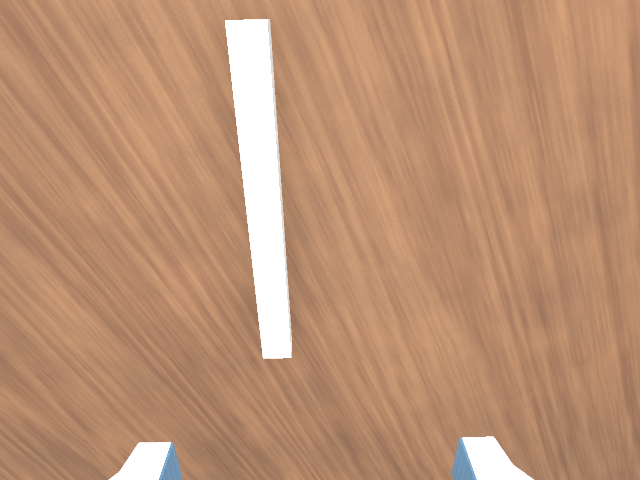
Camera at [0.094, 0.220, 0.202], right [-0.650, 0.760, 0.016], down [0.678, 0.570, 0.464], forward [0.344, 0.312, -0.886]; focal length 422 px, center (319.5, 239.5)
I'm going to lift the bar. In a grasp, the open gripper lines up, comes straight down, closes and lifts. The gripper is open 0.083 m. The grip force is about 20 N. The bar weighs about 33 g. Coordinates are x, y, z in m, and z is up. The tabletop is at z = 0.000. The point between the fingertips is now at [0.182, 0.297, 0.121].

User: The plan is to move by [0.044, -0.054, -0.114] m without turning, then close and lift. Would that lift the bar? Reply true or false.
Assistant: false

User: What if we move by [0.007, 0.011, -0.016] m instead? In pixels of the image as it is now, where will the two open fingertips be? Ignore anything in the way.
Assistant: [210, 439] and [448, 435]

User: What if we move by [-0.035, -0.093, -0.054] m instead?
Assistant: [30, 125] and [294, 123]

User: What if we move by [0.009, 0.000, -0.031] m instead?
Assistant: [189, 393] and [412, 390]

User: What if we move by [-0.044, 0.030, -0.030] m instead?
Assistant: [346, 353] and [583, 349]
